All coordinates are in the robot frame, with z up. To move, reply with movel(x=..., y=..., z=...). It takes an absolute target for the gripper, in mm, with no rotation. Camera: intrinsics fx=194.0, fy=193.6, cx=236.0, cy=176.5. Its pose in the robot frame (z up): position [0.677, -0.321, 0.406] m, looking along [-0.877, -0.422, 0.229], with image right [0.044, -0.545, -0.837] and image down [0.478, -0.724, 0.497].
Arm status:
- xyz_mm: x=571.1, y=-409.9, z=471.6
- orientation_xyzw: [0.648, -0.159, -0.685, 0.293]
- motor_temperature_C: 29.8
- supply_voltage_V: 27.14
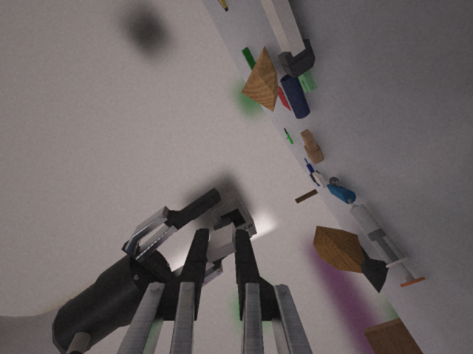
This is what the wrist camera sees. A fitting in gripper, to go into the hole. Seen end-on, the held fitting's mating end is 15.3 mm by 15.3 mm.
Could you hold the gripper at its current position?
movel(x=571.1, y=-409.9, z=471.6)

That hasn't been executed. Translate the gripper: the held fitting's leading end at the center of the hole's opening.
movel(x=567.8, y=-410.2, z=462.4)
